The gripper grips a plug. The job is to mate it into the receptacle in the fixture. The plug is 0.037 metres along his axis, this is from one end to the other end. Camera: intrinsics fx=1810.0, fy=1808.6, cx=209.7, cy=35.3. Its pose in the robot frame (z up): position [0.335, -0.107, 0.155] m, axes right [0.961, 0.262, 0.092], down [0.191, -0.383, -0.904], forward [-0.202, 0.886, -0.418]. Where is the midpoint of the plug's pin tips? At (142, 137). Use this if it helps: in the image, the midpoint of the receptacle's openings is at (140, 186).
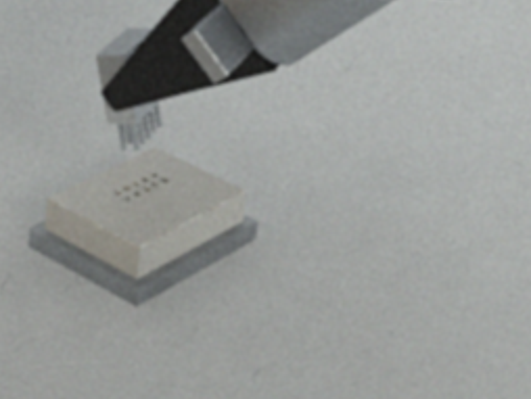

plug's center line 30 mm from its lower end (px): (129, 59)
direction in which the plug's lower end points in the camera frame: [0.14, 0.94, 0.32]
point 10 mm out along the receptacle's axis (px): (143, 162)
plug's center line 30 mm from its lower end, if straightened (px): (148, 62)

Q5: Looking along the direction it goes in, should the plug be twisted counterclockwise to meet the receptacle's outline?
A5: No.

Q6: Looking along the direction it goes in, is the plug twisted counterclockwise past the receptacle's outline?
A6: Yes.

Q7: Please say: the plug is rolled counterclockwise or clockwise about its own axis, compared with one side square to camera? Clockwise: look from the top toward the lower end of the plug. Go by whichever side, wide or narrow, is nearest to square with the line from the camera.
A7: clockwise

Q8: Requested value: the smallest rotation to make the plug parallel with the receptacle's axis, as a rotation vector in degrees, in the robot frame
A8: [2, 14, 0]

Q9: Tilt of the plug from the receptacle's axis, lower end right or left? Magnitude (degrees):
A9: right, 13 degrees

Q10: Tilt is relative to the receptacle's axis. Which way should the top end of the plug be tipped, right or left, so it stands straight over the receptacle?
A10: It should be tipped right.

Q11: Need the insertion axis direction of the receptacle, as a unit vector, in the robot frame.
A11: [0.00, 0.00, -1.00]

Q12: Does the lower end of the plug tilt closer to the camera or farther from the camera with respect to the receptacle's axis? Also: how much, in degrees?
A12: closer, 6 degrees

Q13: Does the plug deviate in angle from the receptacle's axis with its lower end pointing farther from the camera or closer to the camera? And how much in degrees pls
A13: closer, 6 degrees

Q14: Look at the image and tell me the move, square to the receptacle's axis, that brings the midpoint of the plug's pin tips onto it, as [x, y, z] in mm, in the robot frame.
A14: [0.7, 1.2, 0.0]
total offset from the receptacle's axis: 0.001 m
